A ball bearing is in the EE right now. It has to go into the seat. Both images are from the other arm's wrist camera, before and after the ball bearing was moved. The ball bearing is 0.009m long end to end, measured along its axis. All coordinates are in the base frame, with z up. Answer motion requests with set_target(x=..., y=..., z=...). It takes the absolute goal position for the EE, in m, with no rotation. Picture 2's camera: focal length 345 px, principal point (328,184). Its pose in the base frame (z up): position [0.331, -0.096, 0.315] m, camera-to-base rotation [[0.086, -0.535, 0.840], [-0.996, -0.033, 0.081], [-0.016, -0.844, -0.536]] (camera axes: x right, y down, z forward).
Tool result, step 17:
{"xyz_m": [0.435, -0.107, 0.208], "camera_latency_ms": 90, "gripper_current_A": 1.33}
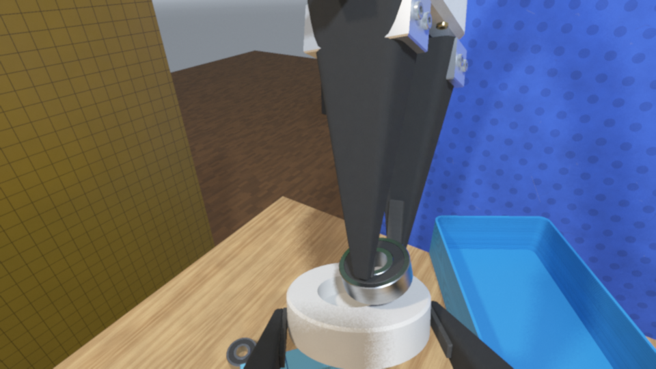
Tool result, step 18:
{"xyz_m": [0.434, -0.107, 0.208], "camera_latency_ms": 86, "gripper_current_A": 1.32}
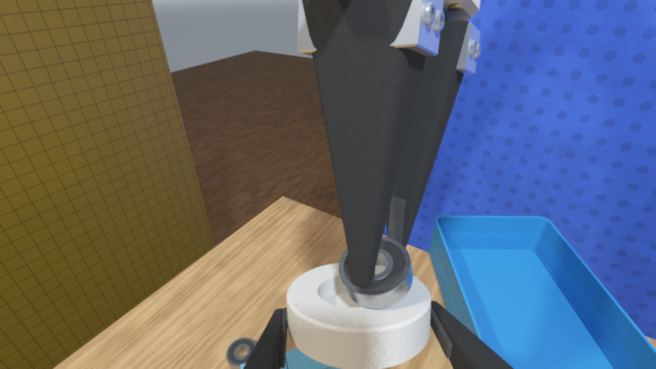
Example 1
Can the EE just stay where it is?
set_target(x=0.434, y=-0.107, z=0.208)
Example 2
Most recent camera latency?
86 ms
